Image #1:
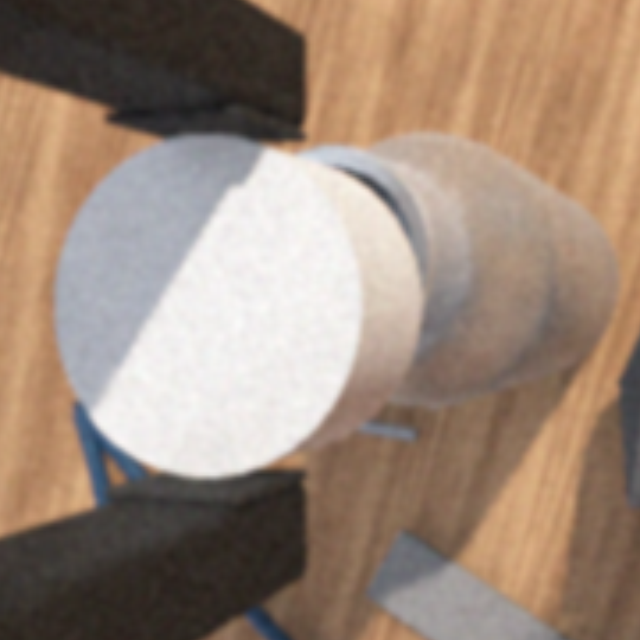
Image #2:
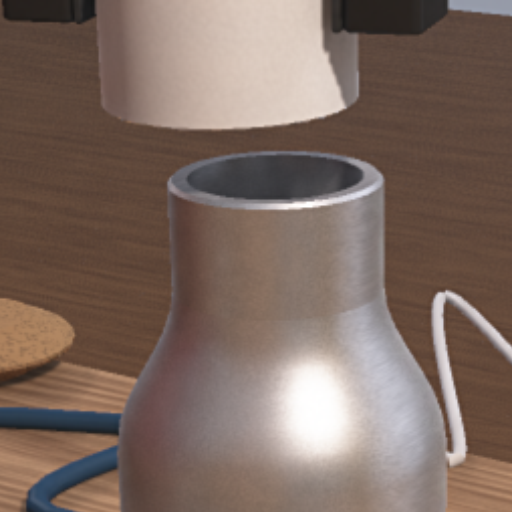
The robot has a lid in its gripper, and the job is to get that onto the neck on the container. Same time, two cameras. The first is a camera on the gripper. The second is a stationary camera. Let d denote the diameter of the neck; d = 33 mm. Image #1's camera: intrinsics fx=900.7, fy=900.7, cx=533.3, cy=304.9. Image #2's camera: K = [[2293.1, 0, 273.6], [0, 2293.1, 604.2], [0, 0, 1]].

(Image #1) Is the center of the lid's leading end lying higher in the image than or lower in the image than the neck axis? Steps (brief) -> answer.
Leading end at [285, 305], neck at [327, 257]
Gap along the axis ≈ 11.2 mm
Pushed straight on, it lands at [323, 305]
Its miss has a component of 48.7 px toward the bottom of the picture
Scale that way ≈ 6.82 px/mm
Offset = 48.7 / 6.82 = 7.1 mm
Answer: Lower
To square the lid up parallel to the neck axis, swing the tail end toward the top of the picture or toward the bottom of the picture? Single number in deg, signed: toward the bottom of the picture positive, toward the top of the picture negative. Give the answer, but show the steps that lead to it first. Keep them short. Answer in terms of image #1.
Leading end at [285, 305]
10 mm back along its center line: [246, 305]
If it were straight, that would be at [245, 304]
The difference has a component of 0.5 px toward the bottom of the picture
At about 8.07 px/mm, that's 0.5 / 8.07 = 0.1 mm
Its tail end leans asin(0.1 / 10) = 1° that way, so its leading end points toward the top of the picture
Answer: -1
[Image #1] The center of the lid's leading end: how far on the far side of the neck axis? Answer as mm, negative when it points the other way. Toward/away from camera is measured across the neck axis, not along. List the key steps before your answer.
Image #1: leading end at [285, 305], neck at [327, 257]
Image #2: leading end at [230, 100], neck at [275, 176]
Let g be the gap along the axis, d the offset away from image #1's camera, and s the offset downward in image #1
s ≈ 7.1 mm
In image #1 it looks 4.6 mm out along the axis: 0.44 g + 0.9 d - 0.05 s = 4.6
In image #2 it looks 11.5 mm out along the axis: 0.97 g + 0.23 d + 0.1 s = 11.5
Solving: g = 11.1 mm, d = 0.1 mm
Answer: +0.1
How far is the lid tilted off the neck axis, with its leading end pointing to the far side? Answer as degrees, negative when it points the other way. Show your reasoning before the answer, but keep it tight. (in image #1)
If it were straight, the lid would be seen about 28° from end-on
It's seen about 28° from end-on
Its tail end leans 28 - 28 = 0°
Answer: 0
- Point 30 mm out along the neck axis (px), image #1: [208, 242]
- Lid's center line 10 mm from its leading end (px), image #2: [227, 33]
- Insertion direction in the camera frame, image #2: [0.02, 0.91, 0.42]
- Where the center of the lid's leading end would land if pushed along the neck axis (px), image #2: [232, 172]
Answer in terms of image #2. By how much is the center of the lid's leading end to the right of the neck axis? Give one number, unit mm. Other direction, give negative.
-6.5
